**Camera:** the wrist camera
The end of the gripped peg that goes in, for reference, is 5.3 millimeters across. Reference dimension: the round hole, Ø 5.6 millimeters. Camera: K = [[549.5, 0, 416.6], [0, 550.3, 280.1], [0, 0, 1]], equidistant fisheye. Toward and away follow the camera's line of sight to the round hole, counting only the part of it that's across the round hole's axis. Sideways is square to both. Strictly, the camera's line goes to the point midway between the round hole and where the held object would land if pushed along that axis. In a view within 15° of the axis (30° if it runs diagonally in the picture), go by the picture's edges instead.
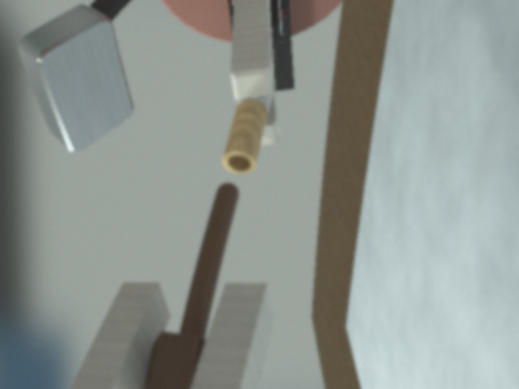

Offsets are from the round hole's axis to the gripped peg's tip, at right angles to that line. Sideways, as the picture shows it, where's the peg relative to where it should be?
Too far left

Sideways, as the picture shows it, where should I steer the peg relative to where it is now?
Further right

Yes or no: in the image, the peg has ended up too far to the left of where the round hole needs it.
Yes

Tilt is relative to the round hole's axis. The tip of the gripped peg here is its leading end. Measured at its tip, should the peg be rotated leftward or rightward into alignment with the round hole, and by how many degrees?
Leftward, 3°

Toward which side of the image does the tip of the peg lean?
Right

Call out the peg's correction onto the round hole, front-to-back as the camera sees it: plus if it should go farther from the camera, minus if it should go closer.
-1 mm

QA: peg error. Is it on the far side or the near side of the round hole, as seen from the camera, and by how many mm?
Far side, 1 mm
